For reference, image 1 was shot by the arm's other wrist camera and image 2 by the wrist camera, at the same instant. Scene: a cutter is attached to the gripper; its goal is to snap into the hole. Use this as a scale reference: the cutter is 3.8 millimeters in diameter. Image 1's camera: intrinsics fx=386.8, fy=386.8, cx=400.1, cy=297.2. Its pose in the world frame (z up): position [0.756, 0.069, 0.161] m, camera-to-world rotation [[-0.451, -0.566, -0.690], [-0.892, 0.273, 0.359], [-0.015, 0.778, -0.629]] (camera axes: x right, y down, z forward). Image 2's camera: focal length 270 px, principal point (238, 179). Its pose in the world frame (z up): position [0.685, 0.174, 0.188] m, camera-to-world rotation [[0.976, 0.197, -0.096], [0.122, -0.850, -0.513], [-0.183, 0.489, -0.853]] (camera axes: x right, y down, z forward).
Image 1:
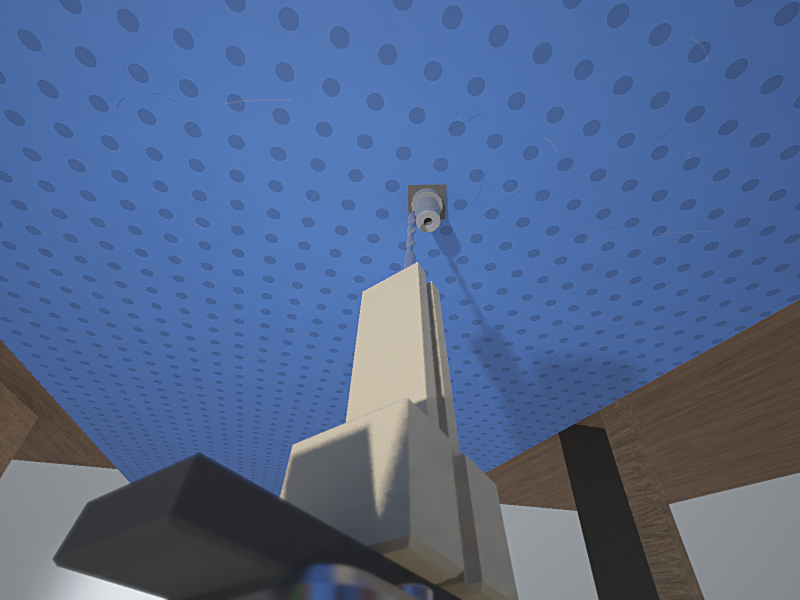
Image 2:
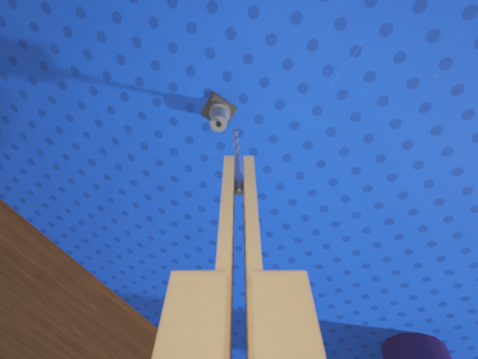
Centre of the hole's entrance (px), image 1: (428, 222)
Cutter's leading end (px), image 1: (412, 214)
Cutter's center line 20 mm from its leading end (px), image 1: (411, 236)
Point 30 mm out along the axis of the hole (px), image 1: (430, 257)
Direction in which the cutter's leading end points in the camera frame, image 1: [0.04, -0.60, 0.80]
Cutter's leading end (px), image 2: (235, 129)
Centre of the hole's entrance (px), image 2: (218, 124)
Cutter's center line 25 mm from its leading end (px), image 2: (236, 149)
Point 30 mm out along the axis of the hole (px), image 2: (214, 147)
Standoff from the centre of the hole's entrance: 0.0098 m
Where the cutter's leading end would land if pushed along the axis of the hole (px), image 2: (235, 122)
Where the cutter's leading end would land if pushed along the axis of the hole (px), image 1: (412, 204)
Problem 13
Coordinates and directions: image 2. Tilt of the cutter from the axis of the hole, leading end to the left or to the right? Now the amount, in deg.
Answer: 2° left
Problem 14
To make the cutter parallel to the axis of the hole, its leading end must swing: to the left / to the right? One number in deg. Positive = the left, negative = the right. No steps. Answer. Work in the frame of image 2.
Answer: -2
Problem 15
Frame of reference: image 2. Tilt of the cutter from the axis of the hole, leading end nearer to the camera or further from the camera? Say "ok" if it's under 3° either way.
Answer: ok
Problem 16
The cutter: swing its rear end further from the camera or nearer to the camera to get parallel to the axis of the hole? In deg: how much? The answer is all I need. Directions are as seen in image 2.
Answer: 0°
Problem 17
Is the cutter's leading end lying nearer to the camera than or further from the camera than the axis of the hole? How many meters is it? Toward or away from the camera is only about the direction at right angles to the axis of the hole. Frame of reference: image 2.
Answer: 0.0027 m nearer
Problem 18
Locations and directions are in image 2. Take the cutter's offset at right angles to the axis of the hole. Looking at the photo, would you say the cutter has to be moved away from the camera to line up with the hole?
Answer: Yes
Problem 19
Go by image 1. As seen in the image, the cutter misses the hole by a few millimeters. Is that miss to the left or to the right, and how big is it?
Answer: To the left, 6.9 mm
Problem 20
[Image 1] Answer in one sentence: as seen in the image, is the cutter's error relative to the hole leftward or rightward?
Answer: Its error is leftward.
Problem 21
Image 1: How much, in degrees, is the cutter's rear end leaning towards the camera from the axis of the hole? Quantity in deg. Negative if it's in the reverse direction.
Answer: 2
